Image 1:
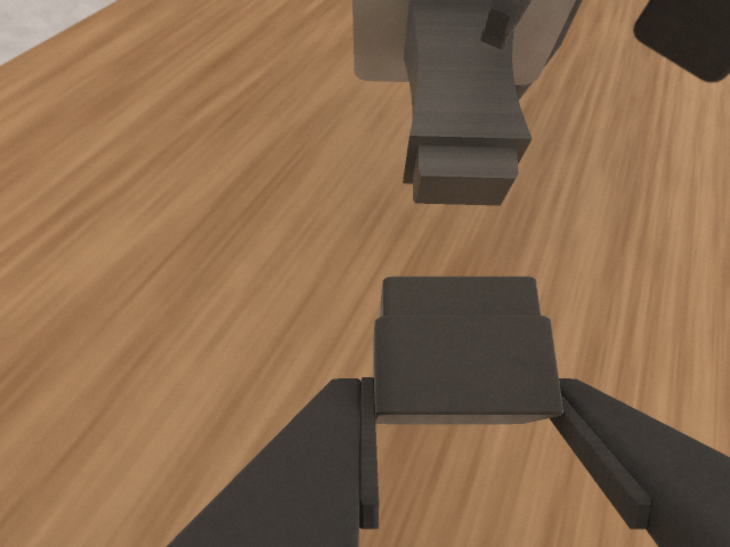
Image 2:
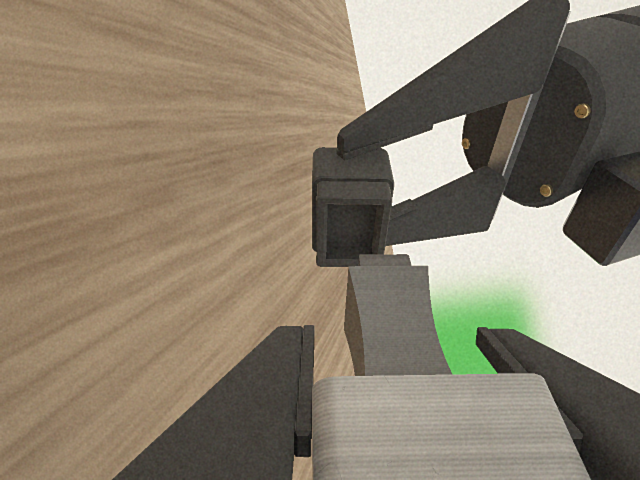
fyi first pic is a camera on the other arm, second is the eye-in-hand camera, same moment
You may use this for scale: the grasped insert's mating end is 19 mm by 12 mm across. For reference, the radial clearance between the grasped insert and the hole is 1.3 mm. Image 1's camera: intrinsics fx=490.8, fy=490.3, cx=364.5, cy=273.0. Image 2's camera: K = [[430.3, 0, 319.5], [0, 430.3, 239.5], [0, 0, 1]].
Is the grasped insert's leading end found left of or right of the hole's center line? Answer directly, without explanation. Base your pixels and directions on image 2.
Right
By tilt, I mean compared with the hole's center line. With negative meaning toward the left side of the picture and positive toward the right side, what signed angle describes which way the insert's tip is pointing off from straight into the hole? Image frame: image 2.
-2°
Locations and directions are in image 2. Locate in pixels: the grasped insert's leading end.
[379, 280]
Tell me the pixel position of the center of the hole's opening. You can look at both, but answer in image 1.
[451, 294]
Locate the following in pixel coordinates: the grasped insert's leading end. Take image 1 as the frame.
[462, 191]
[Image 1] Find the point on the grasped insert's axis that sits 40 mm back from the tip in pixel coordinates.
[456, 35]
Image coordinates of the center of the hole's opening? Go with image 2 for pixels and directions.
[351, 235]
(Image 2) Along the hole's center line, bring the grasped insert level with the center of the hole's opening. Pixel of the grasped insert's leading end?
[373, 229]
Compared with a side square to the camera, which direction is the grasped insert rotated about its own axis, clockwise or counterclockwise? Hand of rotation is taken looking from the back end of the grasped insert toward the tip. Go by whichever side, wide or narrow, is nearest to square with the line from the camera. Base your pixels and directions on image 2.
Clockwise
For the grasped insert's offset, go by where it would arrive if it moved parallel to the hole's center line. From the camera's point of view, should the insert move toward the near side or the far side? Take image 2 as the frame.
Toward the far side.
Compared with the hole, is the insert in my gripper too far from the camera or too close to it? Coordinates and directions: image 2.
It's too close to the camera.
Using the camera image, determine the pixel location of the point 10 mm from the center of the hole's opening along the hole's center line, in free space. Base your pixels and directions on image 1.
[448, 247]
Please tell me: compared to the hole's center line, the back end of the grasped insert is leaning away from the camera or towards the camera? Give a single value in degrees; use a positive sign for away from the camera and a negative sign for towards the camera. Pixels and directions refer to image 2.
-1
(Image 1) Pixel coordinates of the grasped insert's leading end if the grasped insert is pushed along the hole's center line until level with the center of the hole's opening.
[470, 284]
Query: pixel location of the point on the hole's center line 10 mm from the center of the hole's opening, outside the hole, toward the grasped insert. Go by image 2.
[353, 259]
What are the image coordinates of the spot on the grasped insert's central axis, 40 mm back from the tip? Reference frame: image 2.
[407, 436]
